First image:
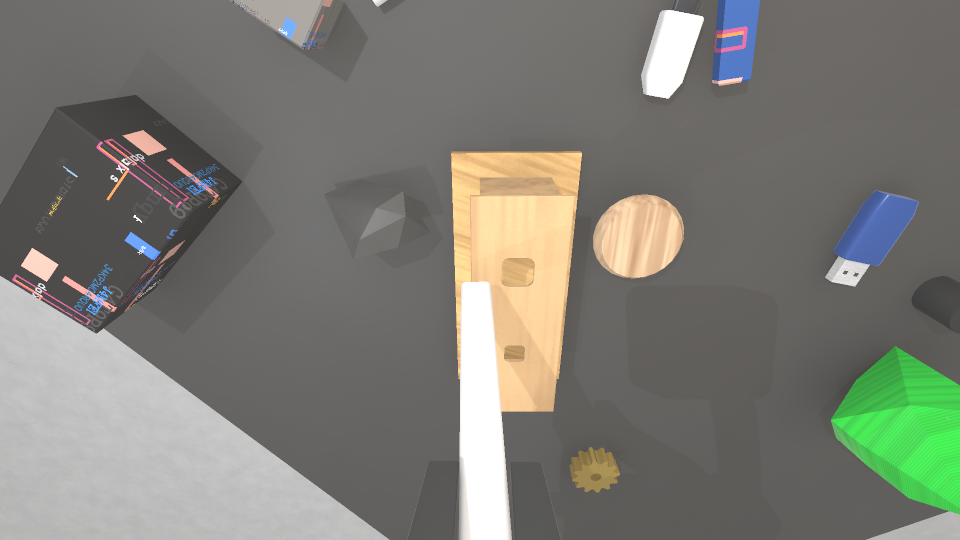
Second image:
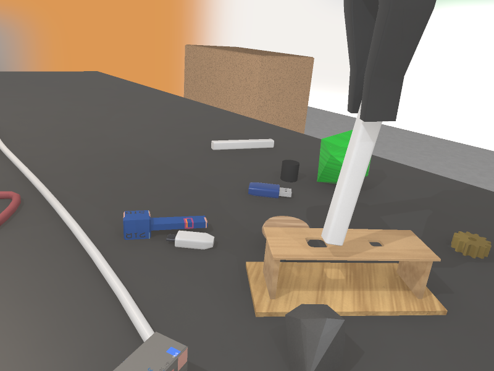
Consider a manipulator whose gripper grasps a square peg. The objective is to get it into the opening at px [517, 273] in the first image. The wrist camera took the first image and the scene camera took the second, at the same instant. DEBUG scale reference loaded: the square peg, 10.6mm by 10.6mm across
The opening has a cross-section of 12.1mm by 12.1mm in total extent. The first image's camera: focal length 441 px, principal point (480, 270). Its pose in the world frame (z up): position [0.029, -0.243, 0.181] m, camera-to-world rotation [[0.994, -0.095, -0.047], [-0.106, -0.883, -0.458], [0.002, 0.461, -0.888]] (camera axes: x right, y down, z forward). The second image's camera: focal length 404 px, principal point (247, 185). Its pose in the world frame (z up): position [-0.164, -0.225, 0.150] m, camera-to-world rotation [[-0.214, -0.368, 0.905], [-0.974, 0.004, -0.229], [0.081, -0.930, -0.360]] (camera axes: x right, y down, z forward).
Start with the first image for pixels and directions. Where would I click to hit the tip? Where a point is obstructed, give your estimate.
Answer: (475, 292)
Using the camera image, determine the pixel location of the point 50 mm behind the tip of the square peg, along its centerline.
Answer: (480, 408)
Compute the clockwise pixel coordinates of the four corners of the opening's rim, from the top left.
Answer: (502, 258), (534, 258), (533, 286), (501, 287)
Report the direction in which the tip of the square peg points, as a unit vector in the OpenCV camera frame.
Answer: [-0.03, -0.58, 0.82]
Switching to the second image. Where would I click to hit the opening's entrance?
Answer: (316, 242)
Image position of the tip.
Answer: (331, 240)
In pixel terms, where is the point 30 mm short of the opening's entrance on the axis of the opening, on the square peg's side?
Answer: (324, 196)
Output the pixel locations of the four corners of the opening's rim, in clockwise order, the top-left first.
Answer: (304, 237), (323, 237), (329, 247), (309, 246)
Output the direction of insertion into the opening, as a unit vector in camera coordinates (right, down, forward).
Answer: [-0.08, 0.93, 0.36]
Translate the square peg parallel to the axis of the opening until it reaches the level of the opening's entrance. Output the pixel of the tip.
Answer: (328, 255)
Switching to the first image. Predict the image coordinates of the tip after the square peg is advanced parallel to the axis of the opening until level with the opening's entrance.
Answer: (476, 279)
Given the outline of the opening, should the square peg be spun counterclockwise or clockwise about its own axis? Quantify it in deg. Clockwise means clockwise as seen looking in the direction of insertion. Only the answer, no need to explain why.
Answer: 0°
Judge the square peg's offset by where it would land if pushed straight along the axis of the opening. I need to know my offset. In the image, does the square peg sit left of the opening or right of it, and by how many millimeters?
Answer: Left of it, 16 mm
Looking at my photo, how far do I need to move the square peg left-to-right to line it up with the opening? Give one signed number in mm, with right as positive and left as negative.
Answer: +16 mm
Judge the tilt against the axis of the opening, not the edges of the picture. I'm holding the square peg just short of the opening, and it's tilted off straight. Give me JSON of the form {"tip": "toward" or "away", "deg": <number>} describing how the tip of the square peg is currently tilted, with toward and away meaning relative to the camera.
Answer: {"tip": "toward", "deg": 8}
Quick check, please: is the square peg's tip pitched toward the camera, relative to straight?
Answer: Yes
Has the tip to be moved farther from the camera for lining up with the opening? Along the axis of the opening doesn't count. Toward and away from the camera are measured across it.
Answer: no
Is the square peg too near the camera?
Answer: No
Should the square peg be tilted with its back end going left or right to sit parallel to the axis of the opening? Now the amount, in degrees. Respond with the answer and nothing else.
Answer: left, 1°
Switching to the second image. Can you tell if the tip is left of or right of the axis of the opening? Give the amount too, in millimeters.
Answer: right, 8 mm
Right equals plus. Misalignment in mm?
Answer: 8 mm
